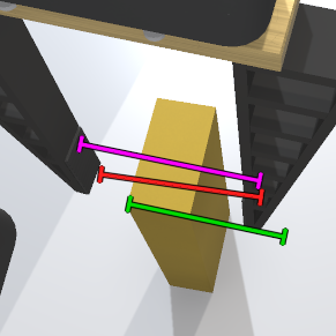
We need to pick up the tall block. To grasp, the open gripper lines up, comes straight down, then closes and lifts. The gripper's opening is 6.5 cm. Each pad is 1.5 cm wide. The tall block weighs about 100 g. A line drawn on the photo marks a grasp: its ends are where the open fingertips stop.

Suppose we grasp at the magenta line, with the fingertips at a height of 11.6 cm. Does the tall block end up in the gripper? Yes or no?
No
